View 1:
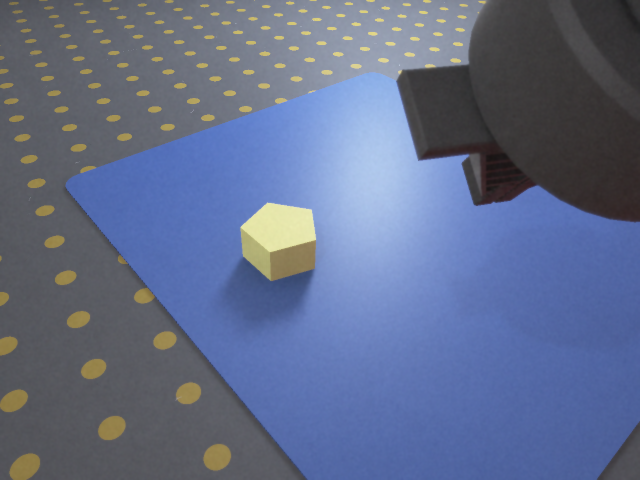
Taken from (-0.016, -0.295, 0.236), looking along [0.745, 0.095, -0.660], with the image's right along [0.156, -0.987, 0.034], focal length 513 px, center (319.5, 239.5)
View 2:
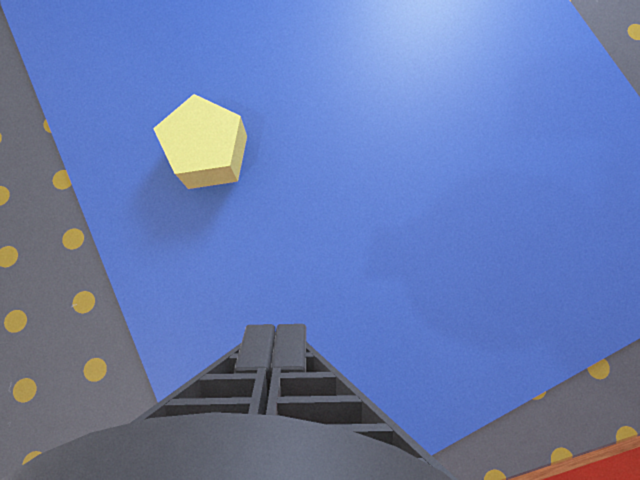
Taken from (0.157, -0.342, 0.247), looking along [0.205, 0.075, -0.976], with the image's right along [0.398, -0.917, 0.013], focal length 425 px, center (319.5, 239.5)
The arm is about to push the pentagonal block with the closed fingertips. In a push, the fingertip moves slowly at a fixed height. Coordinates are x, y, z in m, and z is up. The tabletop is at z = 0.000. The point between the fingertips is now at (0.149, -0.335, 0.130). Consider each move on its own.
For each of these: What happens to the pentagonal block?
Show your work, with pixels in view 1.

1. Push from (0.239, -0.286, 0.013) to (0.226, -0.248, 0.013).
Center of mass: (281, 240)
Path: (354, 241) to (294, 247)
Looking along the push, its line passes 0.009 m left of the center of mass.
Pushing on the left turns it clockwise.
Answer: It slides, and turns clockwise by about 25° (seen from above).

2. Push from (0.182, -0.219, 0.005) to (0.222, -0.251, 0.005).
Center of mass: (281, 240)
Path: (233, 299) to (298, 261)
Looking along the push, its line passes 0.016 m right of the center of mass.
Pushing on the right turns it counterclockwise.
Answer: It slides, and turns counterclockwise by about 45° (seen from above).
